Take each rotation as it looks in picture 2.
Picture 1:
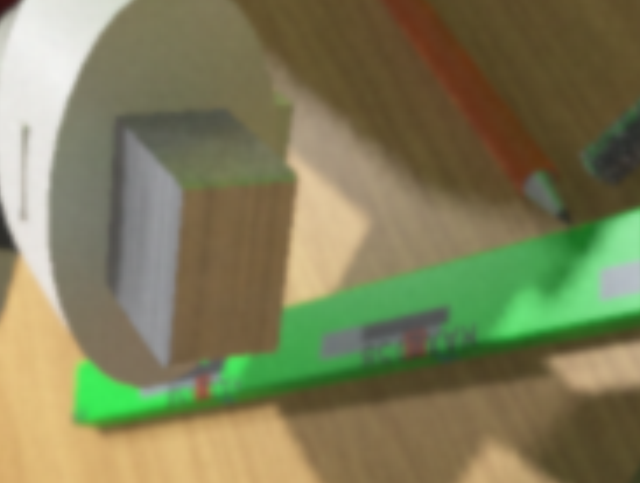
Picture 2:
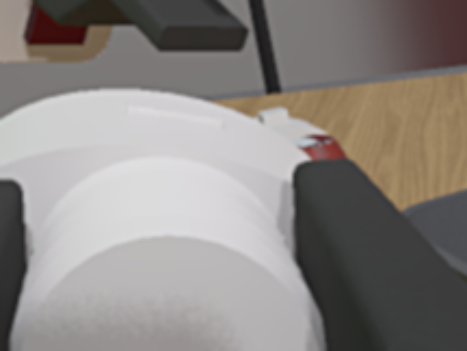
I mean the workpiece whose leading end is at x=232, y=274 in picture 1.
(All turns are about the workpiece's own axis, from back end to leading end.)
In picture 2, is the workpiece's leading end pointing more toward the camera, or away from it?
away
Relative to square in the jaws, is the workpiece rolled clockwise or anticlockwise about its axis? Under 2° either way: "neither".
clockwise
